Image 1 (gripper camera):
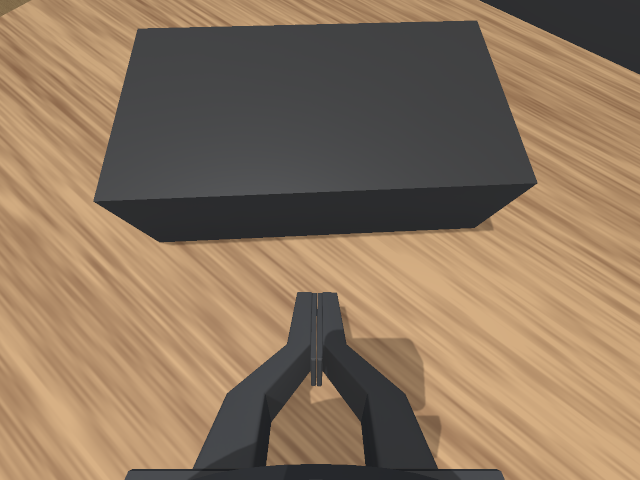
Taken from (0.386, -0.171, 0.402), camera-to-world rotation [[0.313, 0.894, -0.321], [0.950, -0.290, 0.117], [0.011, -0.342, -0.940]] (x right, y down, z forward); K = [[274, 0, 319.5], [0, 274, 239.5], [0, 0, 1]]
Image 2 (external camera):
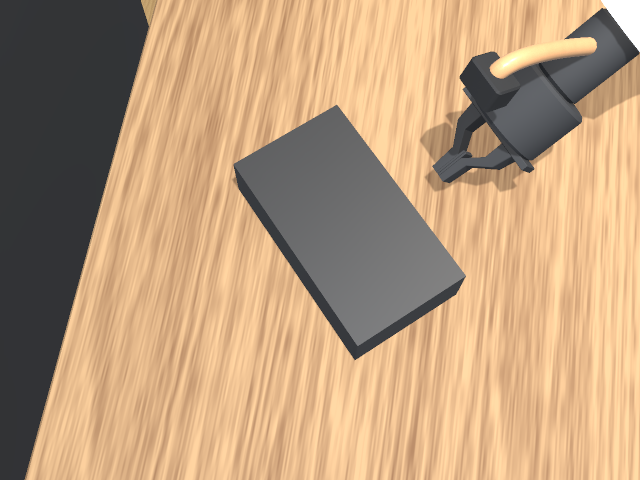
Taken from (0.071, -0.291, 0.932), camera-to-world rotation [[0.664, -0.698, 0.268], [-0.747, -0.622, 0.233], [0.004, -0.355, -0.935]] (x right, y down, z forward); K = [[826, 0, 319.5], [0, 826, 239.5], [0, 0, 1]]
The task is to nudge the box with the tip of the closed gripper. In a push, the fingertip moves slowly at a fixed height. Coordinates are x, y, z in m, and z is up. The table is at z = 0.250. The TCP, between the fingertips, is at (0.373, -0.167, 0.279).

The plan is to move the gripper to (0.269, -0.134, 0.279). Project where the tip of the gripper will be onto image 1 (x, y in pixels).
(314, 111)

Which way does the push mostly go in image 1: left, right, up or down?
up

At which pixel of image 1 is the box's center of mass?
(315, 133)

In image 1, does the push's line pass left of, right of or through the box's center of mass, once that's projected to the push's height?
Through it

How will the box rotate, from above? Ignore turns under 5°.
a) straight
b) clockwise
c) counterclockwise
a
